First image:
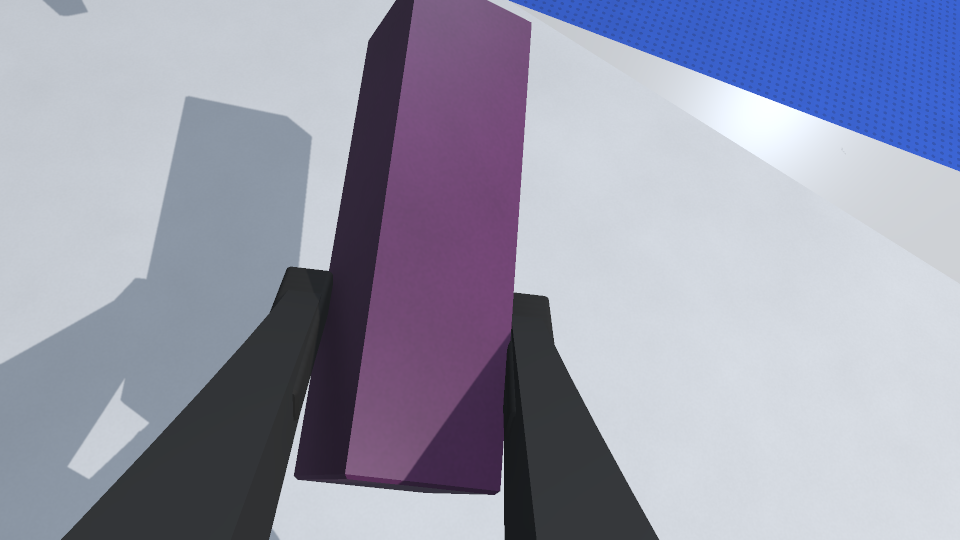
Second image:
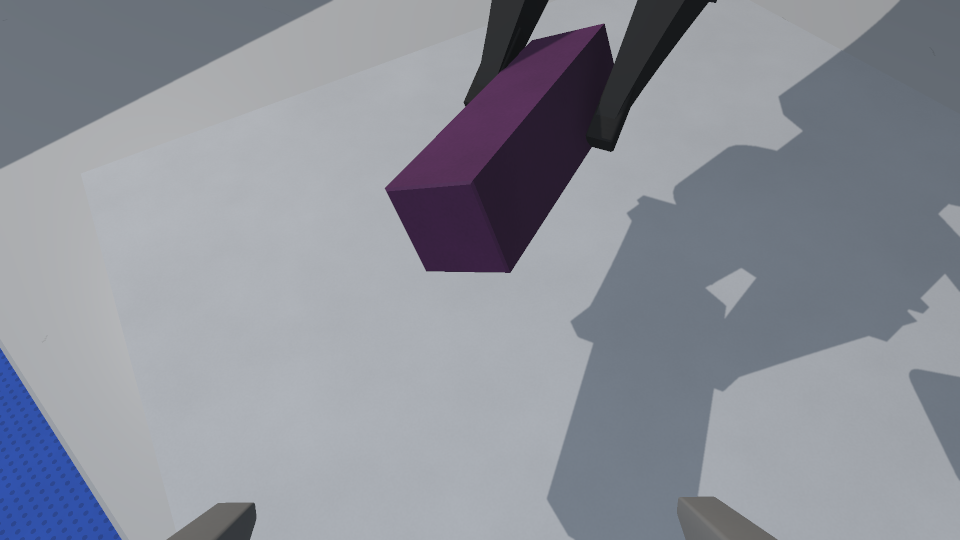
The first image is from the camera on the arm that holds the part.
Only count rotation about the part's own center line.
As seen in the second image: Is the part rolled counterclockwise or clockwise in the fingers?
Counterclockwise
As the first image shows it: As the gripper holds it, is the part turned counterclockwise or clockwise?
Clockwise
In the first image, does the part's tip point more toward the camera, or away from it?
Away
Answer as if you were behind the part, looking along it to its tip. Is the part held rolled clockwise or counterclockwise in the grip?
Clockwise
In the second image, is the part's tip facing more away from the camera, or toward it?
Toward
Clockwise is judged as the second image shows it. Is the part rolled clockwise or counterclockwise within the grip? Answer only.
Counterclockwise
